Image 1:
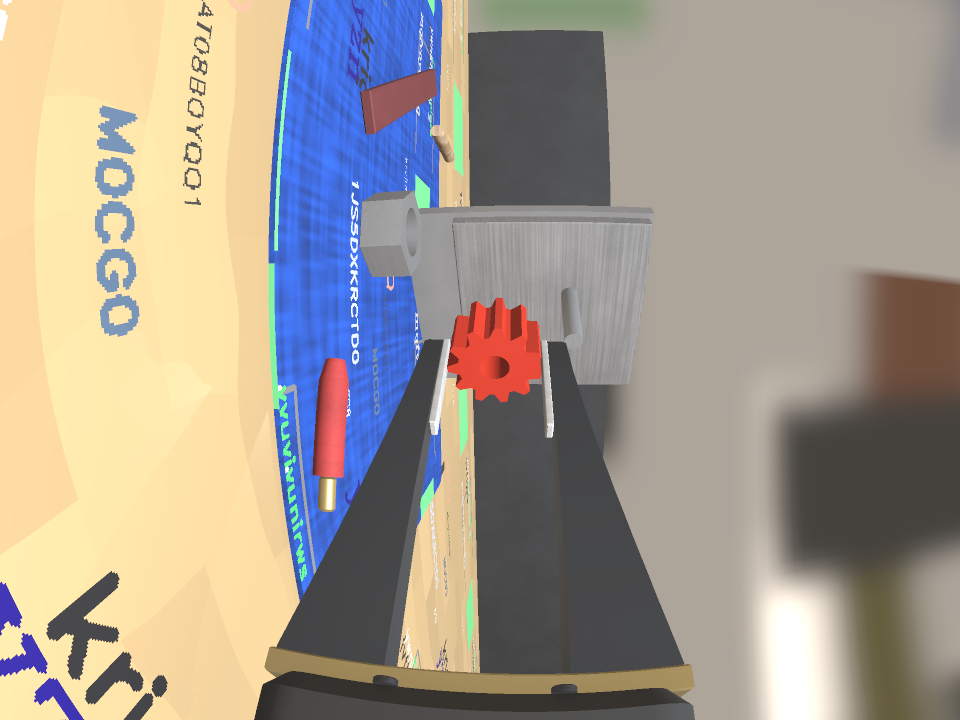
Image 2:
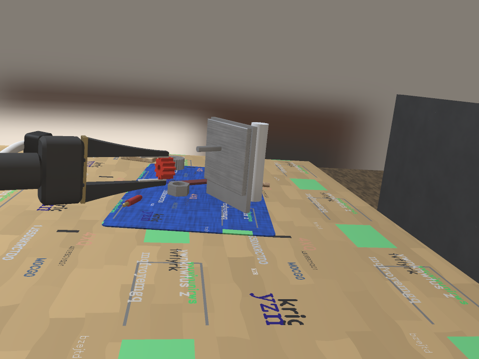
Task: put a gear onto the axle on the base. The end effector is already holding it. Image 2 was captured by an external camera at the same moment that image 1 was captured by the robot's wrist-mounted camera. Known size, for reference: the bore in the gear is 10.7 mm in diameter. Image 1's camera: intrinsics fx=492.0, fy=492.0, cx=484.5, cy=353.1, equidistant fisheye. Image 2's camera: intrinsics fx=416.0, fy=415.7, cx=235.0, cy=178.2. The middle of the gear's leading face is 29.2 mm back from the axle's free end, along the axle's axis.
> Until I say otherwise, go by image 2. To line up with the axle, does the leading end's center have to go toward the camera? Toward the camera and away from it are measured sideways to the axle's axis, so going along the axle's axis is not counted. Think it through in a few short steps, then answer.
Image 2: leading end at [171, 168], axle at [197, 149]
Image 1: leading end at [496, 335], axle at [573, 341]
Let g be the gap along the axis, d the offset away from image 2's camera, and s the offset downward in image 2
s ≈ 25.8 mm
In image 2 it looks 41.3 mm out along the axis: 0.87 g + 0.5 d - 0.01 s = 41.3
In image 1 it looks -5.0 mm out along the axis: 0.62 g - 0.78 d + 0.09 s = -5.0
Solving: g = 29.1 mm, d = 32.5 mm
Answer: Yes
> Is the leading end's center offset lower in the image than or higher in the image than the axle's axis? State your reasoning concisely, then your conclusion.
Leading end at [171, 168], axle at [197, 149]
Gap along the axis ≈ 29.2 mm
Pushed straight on, it lands at [188, 166]
Its miss has a component of 17.0 px down in the image
Scale that way ≈ 0.66 px/mm
Offset = 17.0 / 0.66 = 25.8 mm
Answer: Lower
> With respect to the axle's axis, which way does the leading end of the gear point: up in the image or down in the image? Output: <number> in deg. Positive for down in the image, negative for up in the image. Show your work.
Leading end at [171, 168]
10 mm back along its center line: [164, 168]
If it were straight, that would be at [164, 168]
The difference has a component of 0.3 px up in the image
At about 0.67 px/mm, that's 0.3 / 0.67 = 0.4 mm
Its tail end leans asin(0.4 / 10) = 2° that way, so its leading end points down in the image
Answer: 2
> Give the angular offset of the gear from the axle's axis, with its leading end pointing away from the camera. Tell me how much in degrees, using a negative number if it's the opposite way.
-1
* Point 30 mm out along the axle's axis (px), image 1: [577, 386]
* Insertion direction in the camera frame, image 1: [0.08, -0.64, 0.77]
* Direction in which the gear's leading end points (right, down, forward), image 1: [0.05, -0.62, 0.79]
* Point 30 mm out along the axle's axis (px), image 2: [179, 149]
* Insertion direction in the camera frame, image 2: [0.82, -0.08, 0.57]
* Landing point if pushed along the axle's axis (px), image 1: [500, 294]
